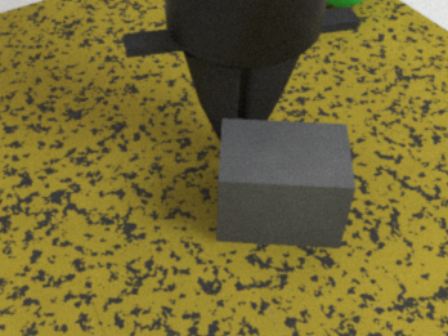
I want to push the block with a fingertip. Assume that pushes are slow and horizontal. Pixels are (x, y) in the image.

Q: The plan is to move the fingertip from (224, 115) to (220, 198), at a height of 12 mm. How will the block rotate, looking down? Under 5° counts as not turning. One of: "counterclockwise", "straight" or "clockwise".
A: counterclockwise
